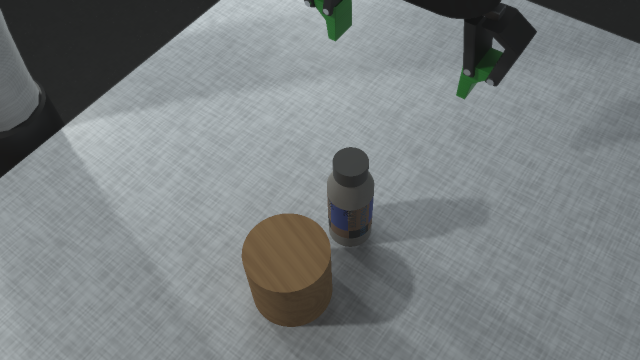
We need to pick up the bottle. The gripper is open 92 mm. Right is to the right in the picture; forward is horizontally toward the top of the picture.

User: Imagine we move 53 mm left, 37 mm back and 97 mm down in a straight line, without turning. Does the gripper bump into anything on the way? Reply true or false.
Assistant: false
